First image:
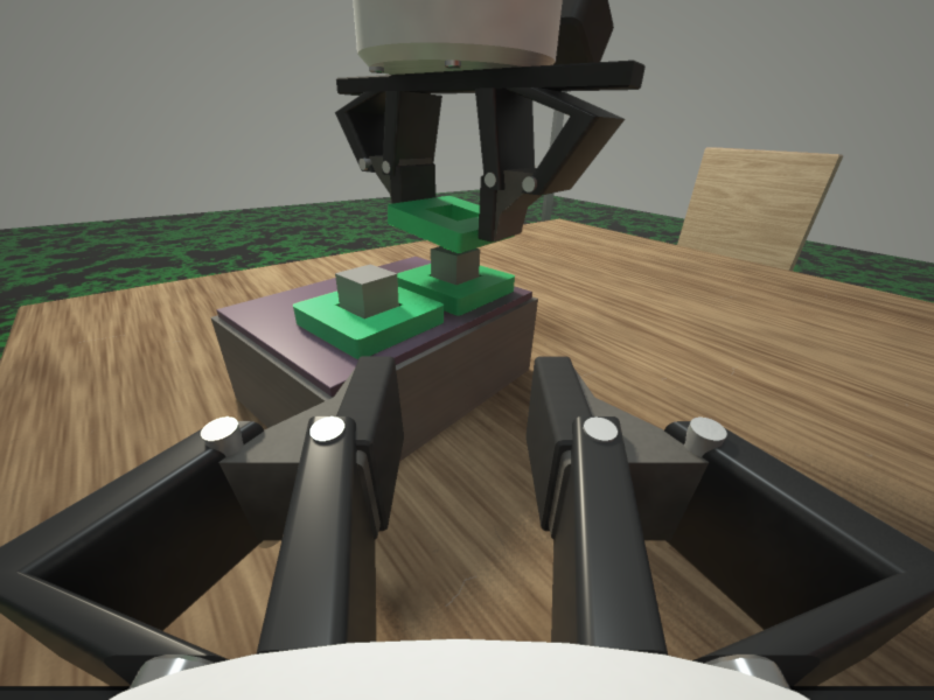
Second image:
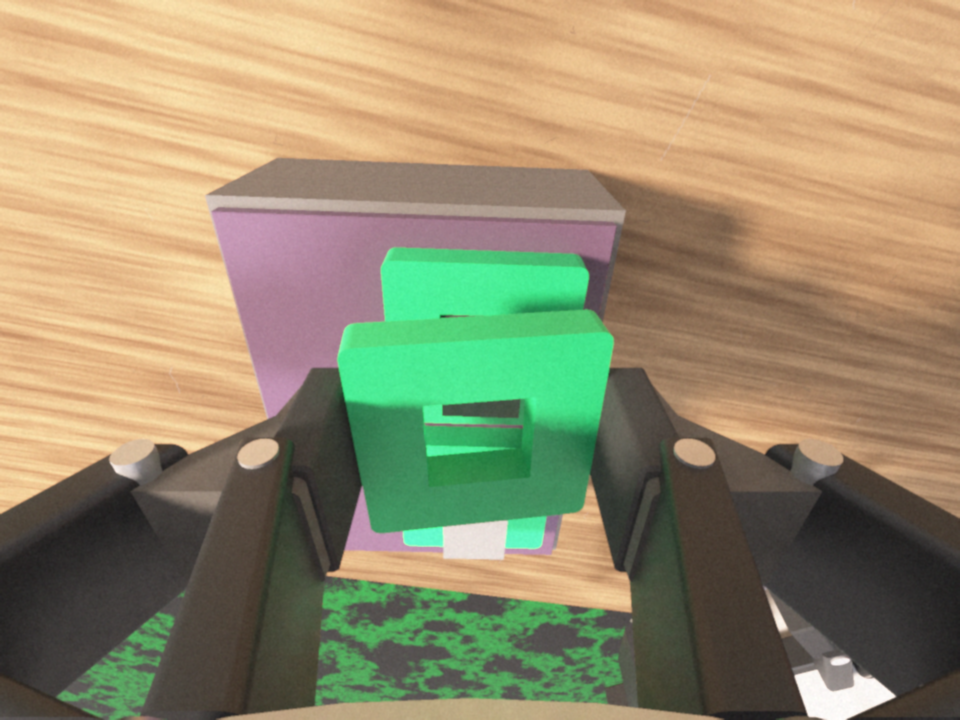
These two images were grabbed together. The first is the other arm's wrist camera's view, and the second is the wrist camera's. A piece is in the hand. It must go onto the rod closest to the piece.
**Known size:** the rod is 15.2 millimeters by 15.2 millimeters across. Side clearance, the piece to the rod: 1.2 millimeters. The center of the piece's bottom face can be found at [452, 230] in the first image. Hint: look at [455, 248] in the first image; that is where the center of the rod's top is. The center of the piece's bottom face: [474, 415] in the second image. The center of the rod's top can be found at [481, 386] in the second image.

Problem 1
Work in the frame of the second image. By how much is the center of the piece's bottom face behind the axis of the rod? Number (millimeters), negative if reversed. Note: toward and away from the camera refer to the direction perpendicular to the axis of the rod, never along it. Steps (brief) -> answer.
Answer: The second image: leading end at [474, 415], rod at [481, 386]
The first image: leading end at [452, 230], rod at [455, 248]
Let g be the gap along the axis, d the offset away from the second image's camera, and s the offset to the right in the second image
s ≈ -1.3 mm
In the second image it looks 5.1 mm out along the axis: 0.6 g + 0.8 d + 0.01 s = 5.1
In the first image it looks 7.6 mm out along the axis: 0.97 g - 0.2 d - 0.17 s = 7.6
Solving: g = 7.7 mm, d = 0.6 mm
Answer: 0.6

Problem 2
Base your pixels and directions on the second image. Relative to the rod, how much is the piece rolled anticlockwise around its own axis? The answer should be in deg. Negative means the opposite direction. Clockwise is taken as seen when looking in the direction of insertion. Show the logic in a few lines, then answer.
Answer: Across its leading end, its midline runs from [360, 424] to [583, 406]
Matched to the rod, that would run from [360, 421] to [582, 409]
So it's rolled about 2° anticlockwise
Answer: 2

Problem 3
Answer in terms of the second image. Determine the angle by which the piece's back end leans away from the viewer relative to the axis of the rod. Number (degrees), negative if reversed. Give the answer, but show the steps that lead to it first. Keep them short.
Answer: If it were straight, the piece would be seen about 40° from end-on
It's seen about 40° from end-on
Its back end leans 40 - 40 = 0°
Answer: 0

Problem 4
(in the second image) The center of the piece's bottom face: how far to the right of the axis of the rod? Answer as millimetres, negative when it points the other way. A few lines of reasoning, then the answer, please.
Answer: Leading end at [474, 415], rod at [481, 386]
Gap along the axis ≈ 7.8 mm
Pushed straight on, it lands at [475, 388]
Its miss has a component of 6.7 px to the left
Scale that way ≈ 5.27 px/mm
Offset = 6.7 / 5.27 = 1.3 mm
Answer: -1.3

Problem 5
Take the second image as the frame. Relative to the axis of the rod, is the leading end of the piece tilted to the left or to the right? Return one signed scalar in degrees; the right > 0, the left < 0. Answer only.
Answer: -7

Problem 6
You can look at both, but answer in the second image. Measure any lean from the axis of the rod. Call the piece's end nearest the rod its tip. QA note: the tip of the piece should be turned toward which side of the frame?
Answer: Right
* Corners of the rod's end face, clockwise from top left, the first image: [430, 248], [454, 242], [480, 249], [456, 256]
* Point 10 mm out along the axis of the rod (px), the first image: [455, 225]
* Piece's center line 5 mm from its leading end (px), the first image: [454, 218]
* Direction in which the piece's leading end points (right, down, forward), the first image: [-0.13, 0.83, 0.55]
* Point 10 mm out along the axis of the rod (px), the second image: [482, 421]
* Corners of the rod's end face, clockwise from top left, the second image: [441, 351], [525, 353], [518, 418], [441, 416]
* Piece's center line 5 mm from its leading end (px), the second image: [478, 434]
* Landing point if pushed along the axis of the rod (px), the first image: [452, 248]

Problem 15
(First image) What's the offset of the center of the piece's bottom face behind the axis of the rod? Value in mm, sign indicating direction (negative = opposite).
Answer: 0.4

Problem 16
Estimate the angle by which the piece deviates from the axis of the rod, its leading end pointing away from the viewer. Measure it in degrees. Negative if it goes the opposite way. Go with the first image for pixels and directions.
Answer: 4

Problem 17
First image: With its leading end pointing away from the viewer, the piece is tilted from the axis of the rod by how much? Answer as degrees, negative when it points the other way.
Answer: 4
